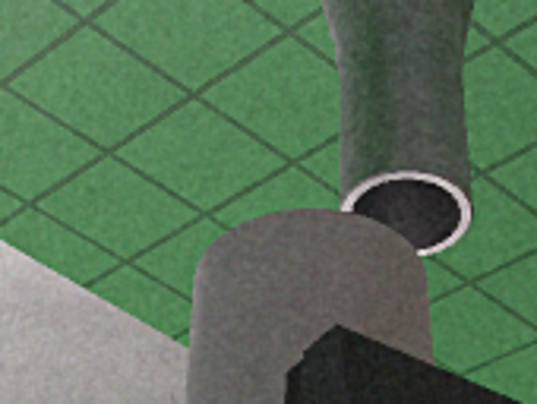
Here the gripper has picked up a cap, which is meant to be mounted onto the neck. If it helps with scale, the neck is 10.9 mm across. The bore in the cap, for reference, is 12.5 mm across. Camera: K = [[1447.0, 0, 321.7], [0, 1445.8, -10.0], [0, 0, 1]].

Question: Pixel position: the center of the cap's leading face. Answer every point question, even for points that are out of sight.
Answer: [311, 284]
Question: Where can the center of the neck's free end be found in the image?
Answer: [406, 216]
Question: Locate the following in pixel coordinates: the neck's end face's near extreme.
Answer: [407, 170]
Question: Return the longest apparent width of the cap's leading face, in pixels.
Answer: 233 px
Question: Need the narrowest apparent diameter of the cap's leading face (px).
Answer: 151 px
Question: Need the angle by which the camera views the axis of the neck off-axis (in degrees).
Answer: 49 degrees
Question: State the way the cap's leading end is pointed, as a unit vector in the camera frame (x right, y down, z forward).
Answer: [-0.01, -0.63, 0.78]
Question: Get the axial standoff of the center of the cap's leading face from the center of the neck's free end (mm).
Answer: 10.9 mm
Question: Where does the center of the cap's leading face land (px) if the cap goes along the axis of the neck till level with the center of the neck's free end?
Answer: [314, 173]
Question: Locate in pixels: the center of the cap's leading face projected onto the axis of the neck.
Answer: [410, 326]
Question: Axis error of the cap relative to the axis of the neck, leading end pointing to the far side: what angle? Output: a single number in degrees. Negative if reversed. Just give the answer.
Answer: 1
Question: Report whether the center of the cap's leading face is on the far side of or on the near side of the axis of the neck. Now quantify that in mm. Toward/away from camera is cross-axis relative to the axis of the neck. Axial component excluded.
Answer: near side, 5.1 mm
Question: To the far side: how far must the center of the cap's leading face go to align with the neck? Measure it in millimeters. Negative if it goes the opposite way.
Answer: 5.1
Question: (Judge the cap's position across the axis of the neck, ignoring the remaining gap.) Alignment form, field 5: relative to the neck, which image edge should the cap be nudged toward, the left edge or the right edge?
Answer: Right edge
